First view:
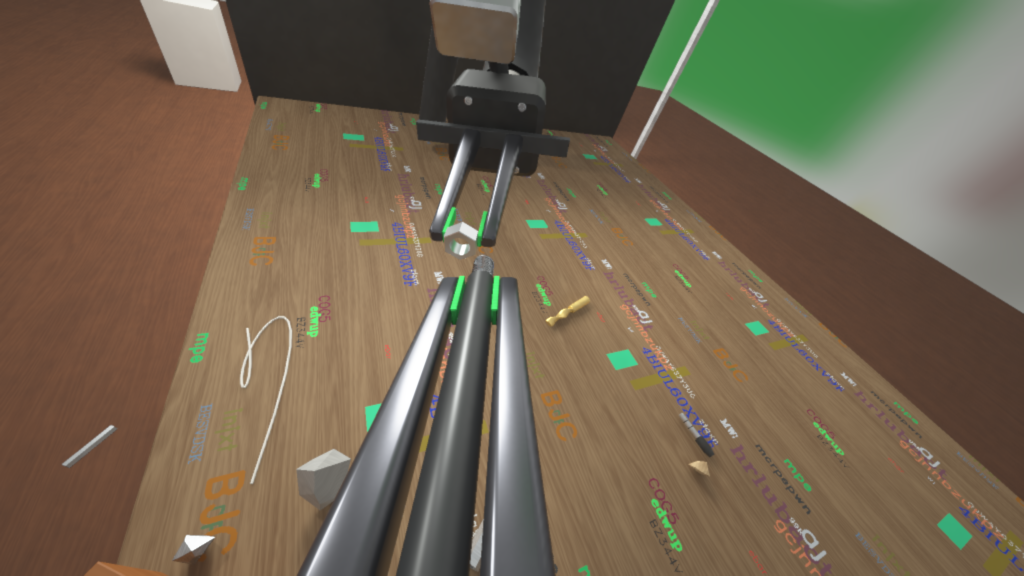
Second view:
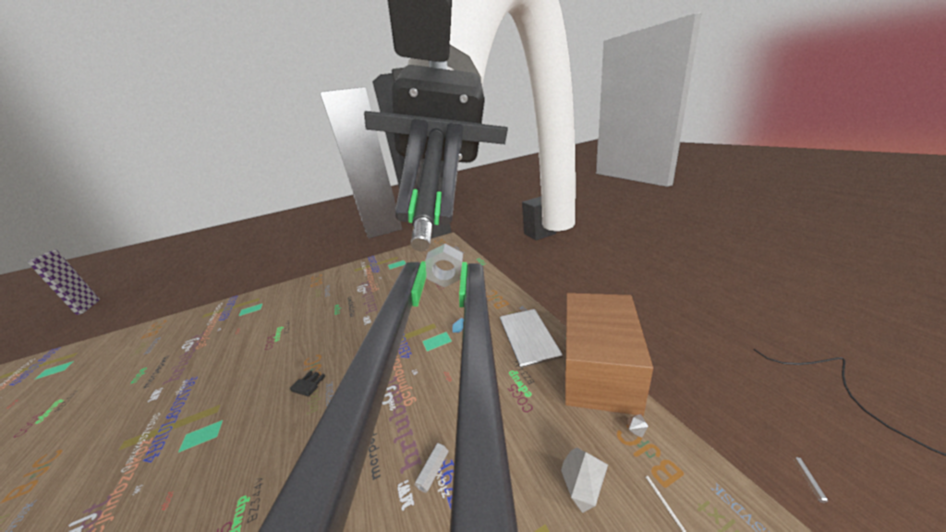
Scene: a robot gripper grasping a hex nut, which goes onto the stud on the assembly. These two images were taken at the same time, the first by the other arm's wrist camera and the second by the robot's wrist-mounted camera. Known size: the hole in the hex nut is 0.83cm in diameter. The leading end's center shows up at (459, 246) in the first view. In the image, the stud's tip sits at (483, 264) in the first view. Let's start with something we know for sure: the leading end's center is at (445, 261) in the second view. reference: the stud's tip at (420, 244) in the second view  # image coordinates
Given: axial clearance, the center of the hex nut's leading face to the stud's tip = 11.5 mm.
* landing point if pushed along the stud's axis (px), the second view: (446, 242)
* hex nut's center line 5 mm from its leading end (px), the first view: (461, 239)
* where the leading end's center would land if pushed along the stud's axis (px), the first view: (455, 258)
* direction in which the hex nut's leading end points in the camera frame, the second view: [0.01, -0.49, 0.87]
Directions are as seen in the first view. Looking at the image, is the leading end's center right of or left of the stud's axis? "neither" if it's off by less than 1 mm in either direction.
left
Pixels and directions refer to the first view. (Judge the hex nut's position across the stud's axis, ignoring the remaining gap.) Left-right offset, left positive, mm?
10.8 mm
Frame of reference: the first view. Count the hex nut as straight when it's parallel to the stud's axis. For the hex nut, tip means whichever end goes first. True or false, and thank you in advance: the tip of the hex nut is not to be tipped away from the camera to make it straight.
True
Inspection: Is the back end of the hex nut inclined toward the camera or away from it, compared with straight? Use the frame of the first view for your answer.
The back end is inclined 13.7° toward the camera.
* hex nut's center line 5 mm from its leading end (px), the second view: (444, 267)
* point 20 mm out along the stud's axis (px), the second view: (414, 279)
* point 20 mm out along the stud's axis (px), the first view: (487, 243)
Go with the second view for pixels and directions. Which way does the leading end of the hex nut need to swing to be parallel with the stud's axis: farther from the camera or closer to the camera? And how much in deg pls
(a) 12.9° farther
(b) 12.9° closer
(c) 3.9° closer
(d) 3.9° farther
b
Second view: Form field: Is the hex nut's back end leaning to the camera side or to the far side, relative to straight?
The back end leans 12.9° to the camera side.
